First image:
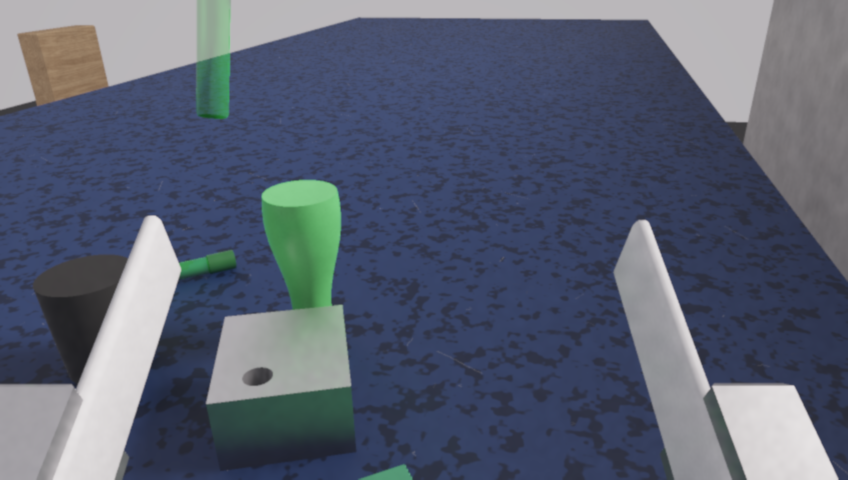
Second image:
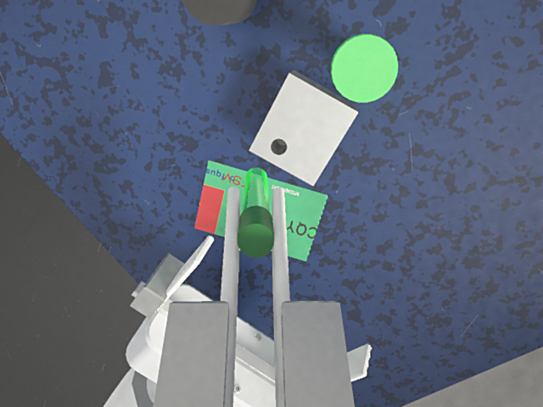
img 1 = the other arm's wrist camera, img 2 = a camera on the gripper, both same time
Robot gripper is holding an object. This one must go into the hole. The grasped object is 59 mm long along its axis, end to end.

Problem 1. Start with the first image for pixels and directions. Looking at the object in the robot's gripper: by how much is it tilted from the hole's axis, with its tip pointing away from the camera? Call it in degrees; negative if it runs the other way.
-4

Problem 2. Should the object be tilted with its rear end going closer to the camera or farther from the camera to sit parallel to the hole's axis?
Closer

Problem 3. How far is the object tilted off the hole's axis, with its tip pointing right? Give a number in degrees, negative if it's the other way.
-9

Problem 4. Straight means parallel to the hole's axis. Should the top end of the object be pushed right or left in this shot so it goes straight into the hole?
Left.

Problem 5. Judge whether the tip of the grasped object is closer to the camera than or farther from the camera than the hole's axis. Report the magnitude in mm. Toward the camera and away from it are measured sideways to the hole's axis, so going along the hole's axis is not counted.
8 mm farther

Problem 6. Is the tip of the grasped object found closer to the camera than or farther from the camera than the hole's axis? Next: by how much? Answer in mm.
8 mm farther

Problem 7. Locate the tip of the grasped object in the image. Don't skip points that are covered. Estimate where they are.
[212, 116]

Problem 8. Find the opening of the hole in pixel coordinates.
[257, 376]

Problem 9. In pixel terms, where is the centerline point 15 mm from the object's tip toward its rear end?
[213, 61]

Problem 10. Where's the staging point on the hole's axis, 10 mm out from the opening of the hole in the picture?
[253, 351]

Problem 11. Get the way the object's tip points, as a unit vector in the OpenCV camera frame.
[-0.12, 0.94, 0.32]

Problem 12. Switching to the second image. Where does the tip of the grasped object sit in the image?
[256, 177]

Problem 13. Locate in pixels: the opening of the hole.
[278, 147]

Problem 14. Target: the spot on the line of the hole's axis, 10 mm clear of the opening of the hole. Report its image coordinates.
[276, 151]

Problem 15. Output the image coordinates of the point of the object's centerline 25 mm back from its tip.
[256, 198]

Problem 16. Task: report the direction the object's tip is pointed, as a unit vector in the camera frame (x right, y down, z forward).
[-0.03, -0.35, 0.94]

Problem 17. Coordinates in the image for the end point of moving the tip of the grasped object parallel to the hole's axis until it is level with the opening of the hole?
[281, 134]

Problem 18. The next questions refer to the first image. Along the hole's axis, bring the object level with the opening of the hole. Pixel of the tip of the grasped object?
[252, 363]
